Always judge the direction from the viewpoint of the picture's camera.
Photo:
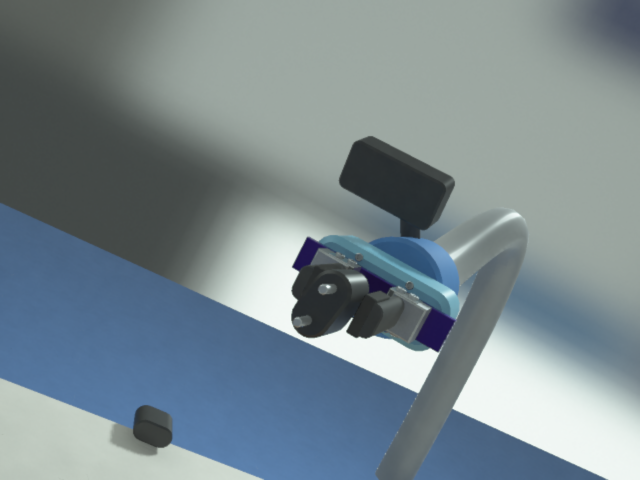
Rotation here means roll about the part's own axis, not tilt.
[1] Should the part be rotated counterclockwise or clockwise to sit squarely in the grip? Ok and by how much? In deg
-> counterclockwise, 10.2°
